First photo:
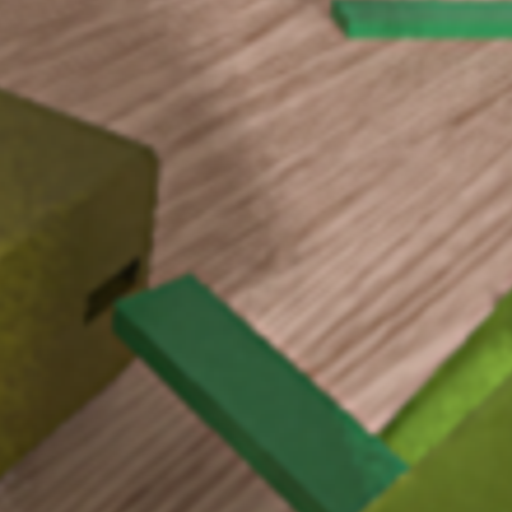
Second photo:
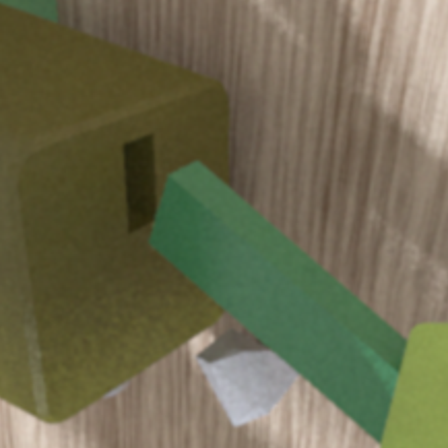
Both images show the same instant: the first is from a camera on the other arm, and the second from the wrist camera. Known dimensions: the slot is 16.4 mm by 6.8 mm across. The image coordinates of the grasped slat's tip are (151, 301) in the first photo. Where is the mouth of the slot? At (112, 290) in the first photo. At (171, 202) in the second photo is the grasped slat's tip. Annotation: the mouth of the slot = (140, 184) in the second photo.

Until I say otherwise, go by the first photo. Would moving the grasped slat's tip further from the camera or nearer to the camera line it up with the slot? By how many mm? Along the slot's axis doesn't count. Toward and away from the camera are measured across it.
further, 1 mm
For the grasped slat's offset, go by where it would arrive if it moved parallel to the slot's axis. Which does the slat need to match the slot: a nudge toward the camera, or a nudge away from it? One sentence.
It needs a nudge away from the camera.
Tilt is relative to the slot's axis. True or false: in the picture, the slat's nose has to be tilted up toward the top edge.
False
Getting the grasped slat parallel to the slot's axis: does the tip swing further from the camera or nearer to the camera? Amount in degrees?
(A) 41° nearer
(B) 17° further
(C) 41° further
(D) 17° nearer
D
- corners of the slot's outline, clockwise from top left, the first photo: (86, 295), (140, 254), (137, 285), (83, 328)
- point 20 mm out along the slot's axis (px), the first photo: (209, 336)
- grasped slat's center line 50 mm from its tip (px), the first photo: (339, 477)
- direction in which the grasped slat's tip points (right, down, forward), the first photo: [-0.47, -0.55, 0.69]
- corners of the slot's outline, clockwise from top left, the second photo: (122, 144), (153, 132), (157, 220), (128, 234)
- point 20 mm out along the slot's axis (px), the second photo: (236, 223)
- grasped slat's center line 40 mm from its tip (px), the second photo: (355, 360)
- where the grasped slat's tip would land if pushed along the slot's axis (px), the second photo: (134, 186)
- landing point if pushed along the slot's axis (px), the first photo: (113, 283)
